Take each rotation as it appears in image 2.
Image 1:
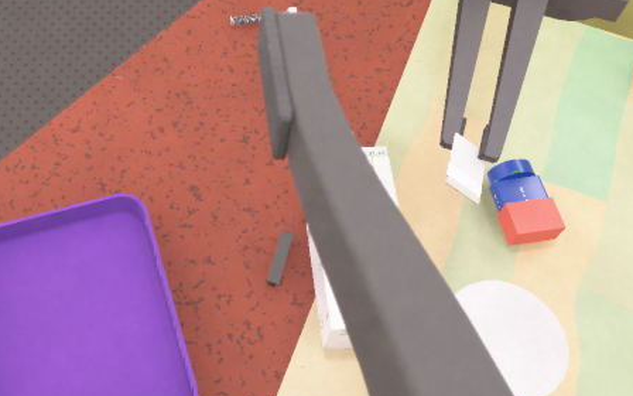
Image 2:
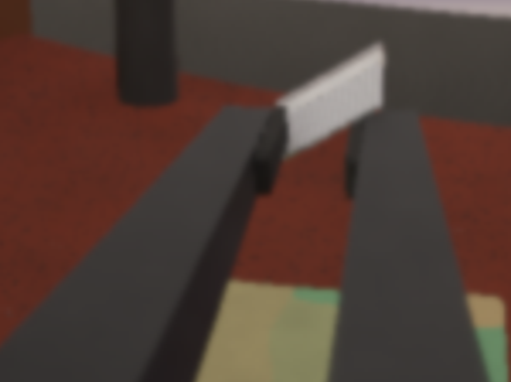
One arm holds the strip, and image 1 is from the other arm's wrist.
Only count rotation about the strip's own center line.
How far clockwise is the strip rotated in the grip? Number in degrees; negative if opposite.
-32
